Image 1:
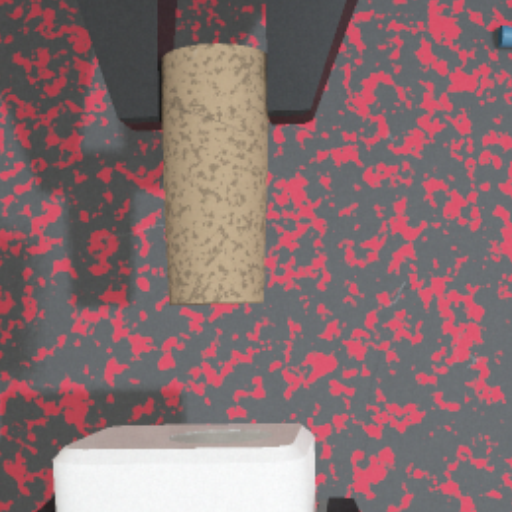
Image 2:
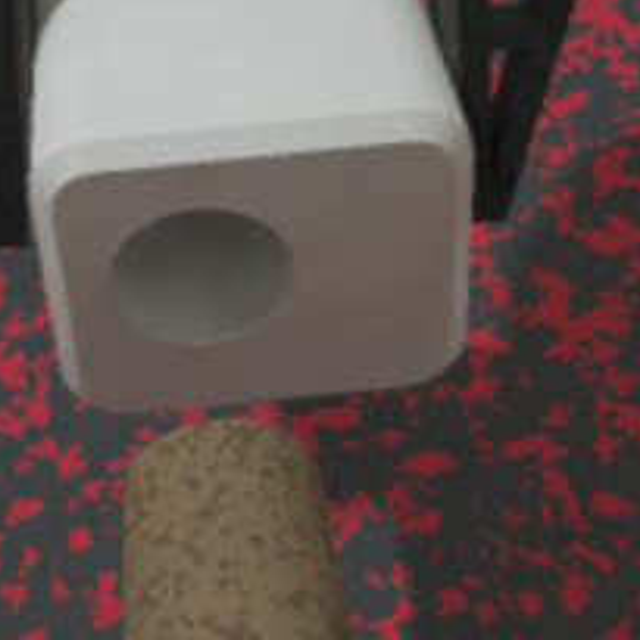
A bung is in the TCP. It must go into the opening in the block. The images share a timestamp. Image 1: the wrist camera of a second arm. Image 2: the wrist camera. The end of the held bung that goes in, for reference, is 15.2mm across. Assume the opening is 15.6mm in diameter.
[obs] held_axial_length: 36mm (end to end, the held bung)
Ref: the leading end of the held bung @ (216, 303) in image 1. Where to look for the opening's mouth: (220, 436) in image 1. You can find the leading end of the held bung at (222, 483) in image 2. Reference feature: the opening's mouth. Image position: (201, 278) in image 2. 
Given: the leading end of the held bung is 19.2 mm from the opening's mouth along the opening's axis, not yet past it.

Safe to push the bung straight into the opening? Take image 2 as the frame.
Yes. It's lined up and straight, so push it straight in.
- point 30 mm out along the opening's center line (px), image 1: (215, 229)
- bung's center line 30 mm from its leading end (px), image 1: (215, 100)
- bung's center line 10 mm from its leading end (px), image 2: (235, 620)
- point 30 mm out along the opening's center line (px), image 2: (237, 632)
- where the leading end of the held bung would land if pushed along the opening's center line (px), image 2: (201, 277)
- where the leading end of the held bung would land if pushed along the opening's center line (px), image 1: (220, 436)
